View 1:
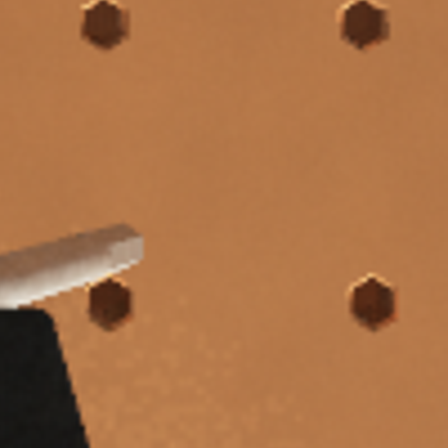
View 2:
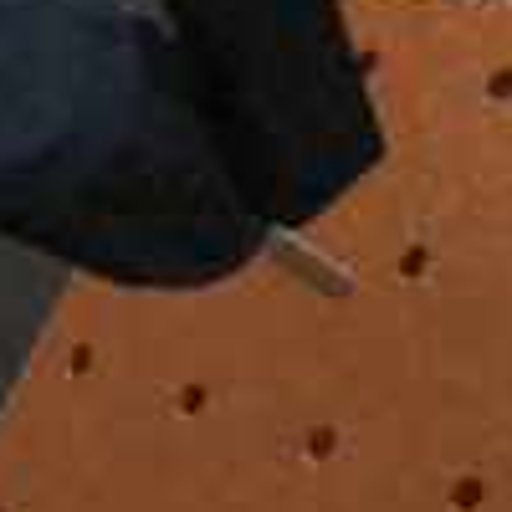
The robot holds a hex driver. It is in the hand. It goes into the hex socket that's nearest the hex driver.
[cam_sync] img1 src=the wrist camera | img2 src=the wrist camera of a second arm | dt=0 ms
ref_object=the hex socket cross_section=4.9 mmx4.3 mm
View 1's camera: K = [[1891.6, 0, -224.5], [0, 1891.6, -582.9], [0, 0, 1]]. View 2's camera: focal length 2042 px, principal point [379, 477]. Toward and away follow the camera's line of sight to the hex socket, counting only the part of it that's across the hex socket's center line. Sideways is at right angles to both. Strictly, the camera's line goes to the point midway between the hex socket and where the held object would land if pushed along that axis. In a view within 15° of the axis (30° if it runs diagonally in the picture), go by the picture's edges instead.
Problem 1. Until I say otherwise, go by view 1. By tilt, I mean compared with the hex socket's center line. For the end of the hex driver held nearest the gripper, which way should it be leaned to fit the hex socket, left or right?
right

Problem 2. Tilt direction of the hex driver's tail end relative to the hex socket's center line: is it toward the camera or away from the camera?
Toward

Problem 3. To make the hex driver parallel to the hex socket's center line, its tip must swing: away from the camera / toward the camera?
Toward

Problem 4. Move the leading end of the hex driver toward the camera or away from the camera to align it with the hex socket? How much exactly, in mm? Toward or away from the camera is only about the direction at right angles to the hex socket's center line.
8 mm away

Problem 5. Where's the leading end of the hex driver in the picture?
[125, 244]

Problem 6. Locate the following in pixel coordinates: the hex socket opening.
[109, 303]

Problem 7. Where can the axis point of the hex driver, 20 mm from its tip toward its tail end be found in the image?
[51, 267]

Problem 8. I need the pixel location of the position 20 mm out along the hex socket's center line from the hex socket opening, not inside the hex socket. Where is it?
[148, 380]

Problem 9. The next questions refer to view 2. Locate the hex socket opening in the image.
[410, 262]

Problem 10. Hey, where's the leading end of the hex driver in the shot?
[341, 286]

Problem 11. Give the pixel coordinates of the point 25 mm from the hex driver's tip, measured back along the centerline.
[288, 253]

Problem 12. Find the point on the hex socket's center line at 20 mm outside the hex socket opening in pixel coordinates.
[323, 188]

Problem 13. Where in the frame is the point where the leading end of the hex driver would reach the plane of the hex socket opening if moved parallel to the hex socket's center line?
[382, 318]

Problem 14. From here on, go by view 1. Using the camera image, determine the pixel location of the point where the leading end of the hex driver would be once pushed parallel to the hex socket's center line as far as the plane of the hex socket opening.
[108, 215]

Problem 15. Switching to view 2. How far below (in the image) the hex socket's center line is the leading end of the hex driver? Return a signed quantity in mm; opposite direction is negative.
8

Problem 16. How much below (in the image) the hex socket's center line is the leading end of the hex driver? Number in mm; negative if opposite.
8
